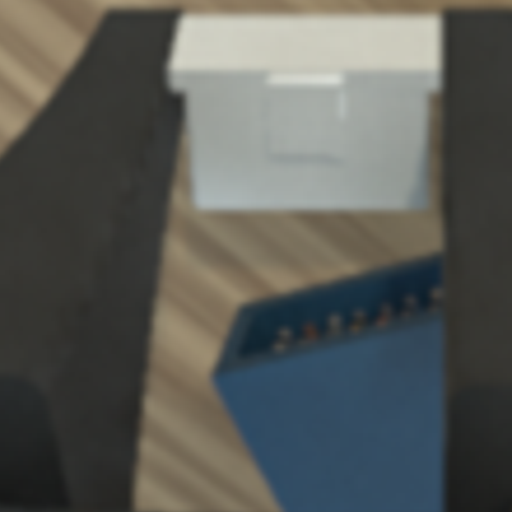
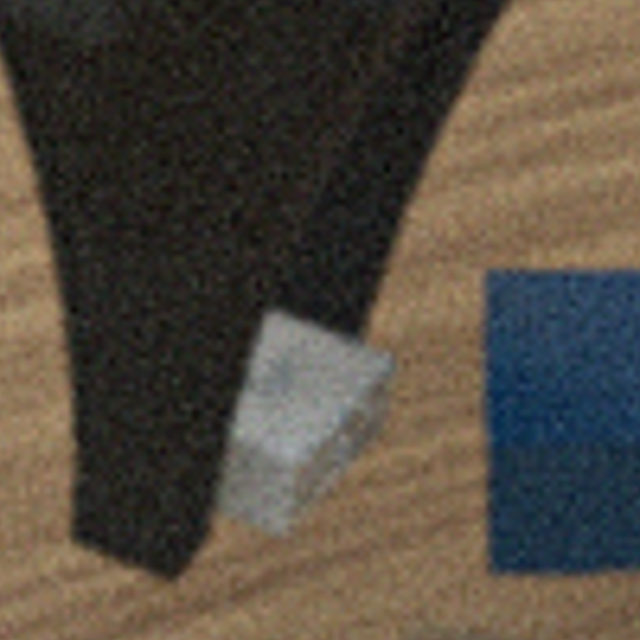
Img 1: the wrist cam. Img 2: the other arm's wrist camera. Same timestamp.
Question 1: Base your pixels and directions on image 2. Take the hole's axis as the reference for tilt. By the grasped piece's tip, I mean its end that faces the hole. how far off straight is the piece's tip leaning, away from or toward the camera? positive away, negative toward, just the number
-14°

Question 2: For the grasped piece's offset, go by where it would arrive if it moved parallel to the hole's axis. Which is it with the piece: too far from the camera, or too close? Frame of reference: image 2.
Too far from the camera, 2.2 mm.

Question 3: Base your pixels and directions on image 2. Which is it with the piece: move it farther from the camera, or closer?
Move it closer to the camera, 2.2 mm.

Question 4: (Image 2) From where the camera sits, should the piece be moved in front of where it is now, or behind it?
in front

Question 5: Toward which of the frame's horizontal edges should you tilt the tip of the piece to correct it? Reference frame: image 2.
Toward the top edge

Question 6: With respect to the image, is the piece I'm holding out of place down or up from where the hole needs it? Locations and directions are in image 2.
down
